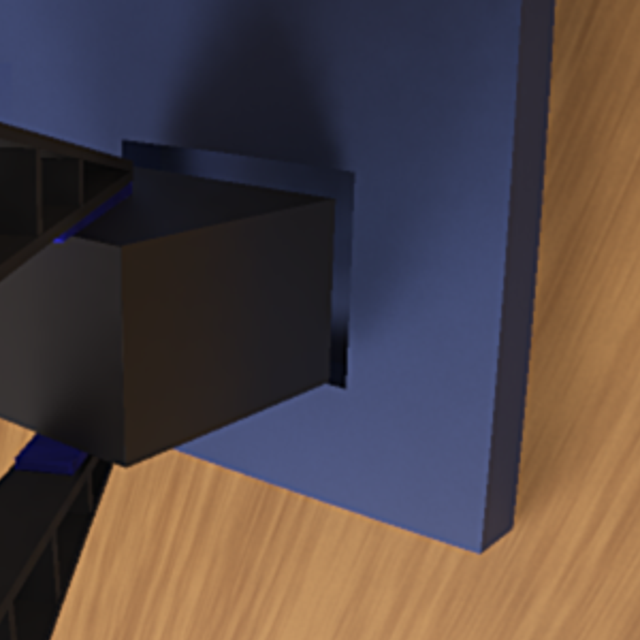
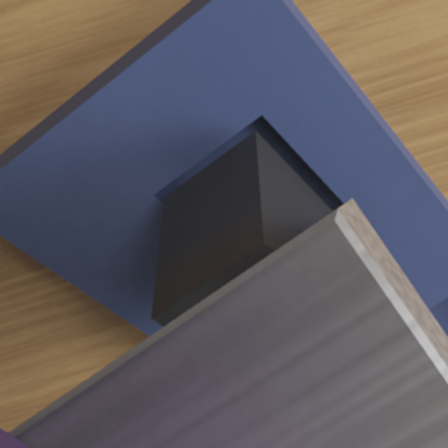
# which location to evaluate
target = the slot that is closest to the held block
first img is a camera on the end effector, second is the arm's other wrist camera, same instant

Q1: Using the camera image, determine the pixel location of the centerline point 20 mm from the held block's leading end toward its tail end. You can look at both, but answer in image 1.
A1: [139, 290]

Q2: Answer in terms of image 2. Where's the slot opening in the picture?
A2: [274, 220]

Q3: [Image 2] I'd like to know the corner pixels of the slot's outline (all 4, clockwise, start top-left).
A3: [153, 195], [261, 114], [380, 243], [284, 306]

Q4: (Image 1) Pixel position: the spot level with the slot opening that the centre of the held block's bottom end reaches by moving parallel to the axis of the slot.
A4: [239, 263]

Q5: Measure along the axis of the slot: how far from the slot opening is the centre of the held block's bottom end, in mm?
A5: 4.6 mm

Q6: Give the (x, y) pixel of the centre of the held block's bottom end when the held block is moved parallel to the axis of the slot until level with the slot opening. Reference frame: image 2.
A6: [269, 213]

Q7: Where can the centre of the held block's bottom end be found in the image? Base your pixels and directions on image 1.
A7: [222, 268]

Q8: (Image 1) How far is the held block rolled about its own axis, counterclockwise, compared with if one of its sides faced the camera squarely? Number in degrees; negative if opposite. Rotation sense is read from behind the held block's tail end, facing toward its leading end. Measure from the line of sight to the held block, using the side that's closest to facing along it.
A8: -21

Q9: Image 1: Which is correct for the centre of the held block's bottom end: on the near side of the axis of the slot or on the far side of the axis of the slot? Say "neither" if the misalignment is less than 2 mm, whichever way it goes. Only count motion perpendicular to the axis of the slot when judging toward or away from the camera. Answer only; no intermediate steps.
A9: near side

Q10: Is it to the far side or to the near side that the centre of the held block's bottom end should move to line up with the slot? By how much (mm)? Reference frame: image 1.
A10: 2.4 mm to the far side

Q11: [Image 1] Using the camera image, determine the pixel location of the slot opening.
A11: [227, 257]

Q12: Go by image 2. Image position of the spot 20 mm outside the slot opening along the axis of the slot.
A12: [279, 264]

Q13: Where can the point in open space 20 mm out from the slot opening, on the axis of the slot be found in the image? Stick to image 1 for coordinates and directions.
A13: [146, 278]

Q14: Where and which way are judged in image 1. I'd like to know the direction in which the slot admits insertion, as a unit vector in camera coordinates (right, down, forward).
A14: [0.58, -0.21, 0.79]

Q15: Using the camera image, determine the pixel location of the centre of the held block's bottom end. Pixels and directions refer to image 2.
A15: [270, 222]
